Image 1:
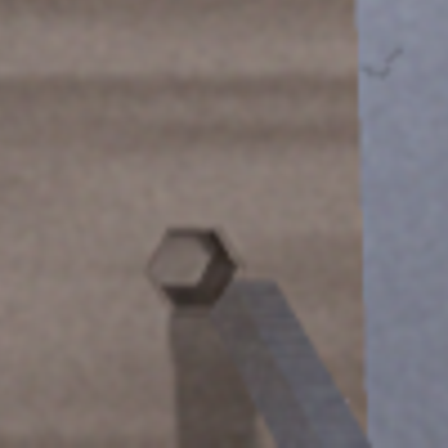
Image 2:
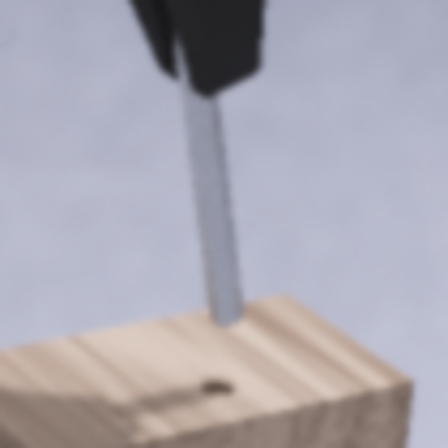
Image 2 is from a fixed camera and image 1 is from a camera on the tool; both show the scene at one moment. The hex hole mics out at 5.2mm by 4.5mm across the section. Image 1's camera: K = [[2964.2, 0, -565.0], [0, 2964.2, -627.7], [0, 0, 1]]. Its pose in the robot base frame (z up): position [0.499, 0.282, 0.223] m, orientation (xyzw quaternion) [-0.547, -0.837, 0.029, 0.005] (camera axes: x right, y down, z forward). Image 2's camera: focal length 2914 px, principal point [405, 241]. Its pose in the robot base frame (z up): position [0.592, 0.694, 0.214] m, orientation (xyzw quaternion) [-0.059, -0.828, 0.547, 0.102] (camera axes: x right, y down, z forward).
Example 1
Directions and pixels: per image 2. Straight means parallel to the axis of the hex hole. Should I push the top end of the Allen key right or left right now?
Right

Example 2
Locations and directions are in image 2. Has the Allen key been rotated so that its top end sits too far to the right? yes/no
no

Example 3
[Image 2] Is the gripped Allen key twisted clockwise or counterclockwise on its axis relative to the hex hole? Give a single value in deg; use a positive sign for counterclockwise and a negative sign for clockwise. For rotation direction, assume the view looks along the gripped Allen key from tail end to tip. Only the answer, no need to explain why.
0

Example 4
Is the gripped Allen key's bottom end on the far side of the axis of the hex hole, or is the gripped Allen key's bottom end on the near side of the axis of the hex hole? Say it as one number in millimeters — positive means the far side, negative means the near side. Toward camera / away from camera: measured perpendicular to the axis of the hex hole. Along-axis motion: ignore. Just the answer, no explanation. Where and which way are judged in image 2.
0

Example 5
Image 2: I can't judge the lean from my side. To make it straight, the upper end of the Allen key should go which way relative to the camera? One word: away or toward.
away
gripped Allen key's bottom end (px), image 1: [250, 311]
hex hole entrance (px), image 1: [196, 271]
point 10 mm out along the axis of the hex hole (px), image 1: [237, 315]
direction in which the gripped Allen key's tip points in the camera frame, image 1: [0.00, -0.18, 0.98]
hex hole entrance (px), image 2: [217, 385]
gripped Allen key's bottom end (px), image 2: [227, 319]
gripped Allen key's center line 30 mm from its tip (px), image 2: [203, 125]
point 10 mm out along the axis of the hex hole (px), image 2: [223, 319]
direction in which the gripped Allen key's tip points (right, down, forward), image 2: [0.07, 0.85, 0.52]
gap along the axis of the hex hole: 10 mm
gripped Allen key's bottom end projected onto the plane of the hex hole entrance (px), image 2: [221, 387]
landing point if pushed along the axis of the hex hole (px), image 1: [207, 267]

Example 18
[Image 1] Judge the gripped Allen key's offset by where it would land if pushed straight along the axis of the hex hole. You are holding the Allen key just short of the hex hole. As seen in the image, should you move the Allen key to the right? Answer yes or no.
No

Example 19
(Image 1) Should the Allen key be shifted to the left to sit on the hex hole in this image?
Yes
